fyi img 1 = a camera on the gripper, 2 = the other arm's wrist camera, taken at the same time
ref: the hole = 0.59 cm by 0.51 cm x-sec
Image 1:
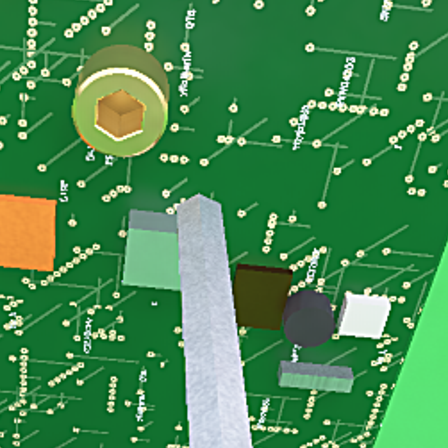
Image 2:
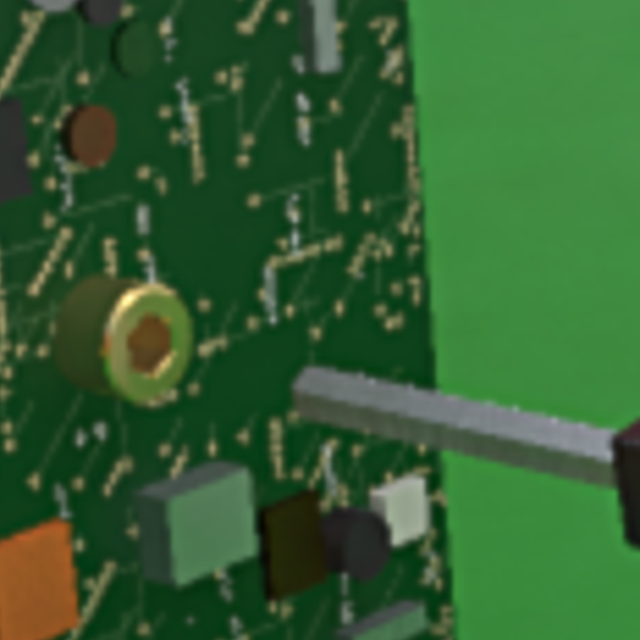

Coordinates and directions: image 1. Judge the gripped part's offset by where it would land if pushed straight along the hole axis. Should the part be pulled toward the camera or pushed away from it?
pulled
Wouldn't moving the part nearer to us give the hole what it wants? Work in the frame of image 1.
Yes
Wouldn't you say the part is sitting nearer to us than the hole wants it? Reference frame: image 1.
No
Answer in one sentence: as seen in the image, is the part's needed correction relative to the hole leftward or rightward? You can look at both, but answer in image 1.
Its needed correction is leftward.
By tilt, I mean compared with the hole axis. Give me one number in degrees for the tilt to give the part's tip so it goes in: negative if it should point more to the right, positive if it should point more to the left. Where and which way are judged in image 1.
-2°
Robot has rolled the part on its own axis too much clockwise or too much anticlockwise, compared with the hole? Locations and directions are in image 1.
anticlockwise
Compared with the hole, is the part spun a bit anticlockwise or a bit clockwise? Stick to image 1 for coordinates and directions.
anticlockwise
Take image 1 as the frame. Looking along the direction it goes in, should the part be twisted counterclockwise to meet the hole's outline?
No.
